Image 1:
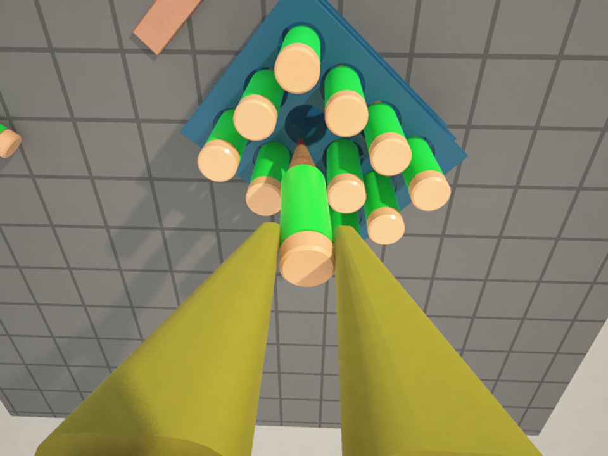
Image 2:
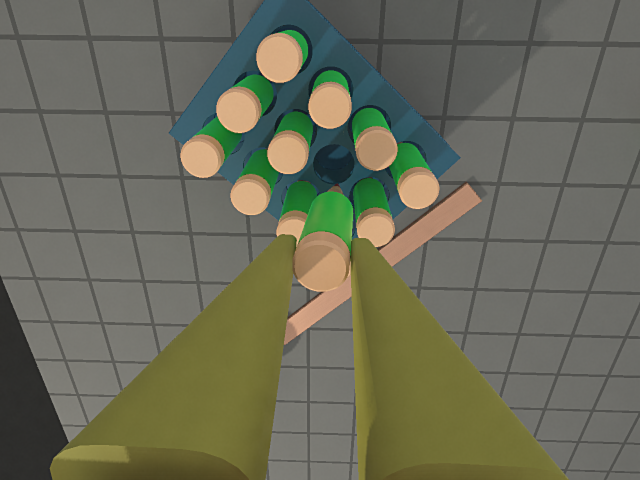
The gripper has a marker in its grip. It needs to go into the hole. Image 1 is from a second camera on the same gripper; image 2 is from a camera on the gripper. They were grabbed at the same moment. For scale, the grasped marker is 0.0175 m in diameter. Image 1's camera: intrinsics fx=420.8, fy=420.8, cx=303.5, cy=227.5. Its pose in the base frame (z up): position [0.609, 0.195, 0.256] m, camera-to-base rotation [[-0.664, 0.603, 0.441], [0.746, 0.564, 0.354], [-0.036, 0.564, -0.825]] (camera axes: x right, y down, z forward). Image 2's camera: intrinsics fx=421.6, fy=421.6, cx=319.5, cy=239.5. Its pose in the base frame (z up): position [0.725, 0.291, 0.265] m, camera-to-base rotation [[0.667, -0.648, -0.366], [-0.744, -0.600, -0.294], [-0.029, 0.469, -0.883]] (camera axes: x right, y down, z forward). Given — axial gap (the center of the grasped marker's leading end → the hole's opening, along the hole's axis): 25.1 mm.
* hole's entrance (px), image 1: (306, 125)
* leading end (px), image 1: (300, 140)
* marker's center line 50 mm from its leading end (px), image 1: (304, 201)
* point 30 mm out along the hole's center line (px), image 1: (304, 149)
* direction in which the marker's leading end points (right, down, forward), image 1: [-0.03, -0.62, 0.78]
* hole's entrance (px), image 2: (333, 164)
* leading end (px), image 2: (337, 185)
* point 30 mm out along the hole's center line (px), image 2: (333, 184)
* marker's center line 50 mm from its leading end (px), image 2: (329, 223)
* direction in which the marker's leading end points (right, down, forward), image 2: [0.10, -0.41, 0.91]
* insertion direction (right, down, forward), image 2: [0.03, -0.47, 0.88]
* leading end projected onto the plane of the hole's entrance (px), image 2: (336, 168)
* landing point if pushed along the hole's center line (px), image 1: (302, 121)

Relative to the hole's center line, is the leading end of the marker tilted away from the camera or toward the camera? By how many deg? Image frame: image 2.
away, 4 deg

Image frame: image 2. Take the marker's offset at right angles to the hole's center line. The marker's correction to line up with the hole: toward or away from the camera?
Toward

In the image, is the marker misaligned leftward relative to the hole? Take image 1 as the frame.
Yes

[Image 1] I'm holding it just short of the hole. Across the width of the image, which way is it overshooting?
To the left.
